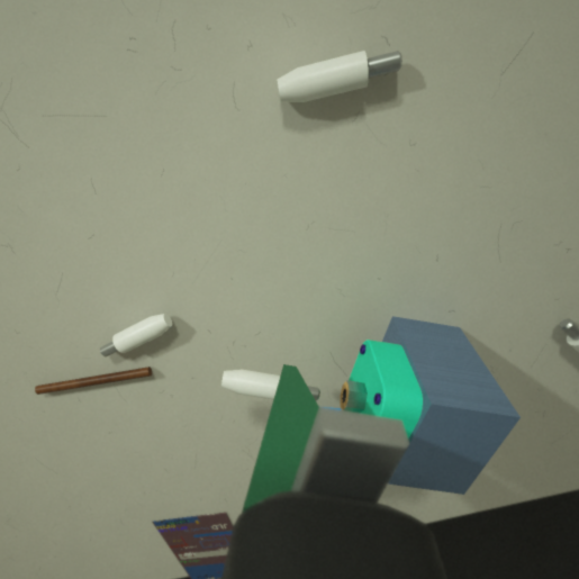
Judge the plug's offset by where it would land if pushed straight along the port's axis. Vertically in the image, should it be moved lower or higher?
Higher

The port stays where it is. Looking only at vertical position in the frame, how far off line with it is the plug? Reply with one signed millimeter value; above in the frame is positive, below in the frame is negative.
-1.0 mm
